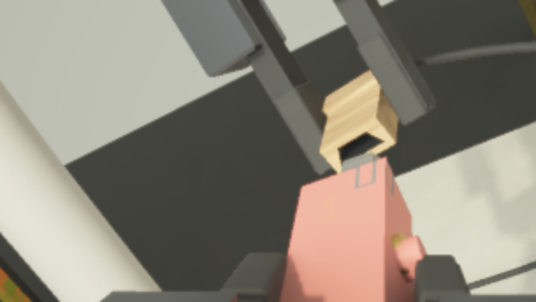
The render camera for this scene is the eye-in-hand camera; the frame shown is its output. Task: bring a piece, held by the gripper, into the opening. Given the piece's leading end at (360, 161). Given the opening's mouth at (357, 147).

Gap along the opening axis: 9.7 mm
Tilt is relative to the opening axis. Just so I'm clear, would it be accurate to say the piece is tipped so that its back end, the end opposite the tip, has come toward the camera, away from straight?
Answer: Yes
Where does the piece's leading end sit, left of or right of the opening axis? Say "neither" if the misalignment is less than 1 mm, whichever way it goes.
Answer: Right
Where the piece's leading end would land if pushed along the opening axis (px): (363, 143)
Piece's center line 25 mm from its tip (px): (356, 209)
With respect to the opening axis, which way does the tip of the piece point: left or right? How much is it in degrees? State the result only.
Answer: 2° left
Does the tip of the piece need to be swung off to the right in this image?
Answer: Yes.
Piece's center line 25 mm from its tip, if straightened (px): (351, 217)
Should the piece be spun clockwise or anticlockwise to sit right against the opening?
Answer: anticlockwise
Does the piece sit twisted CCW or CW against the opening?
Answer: It sits twisted 13° CW.
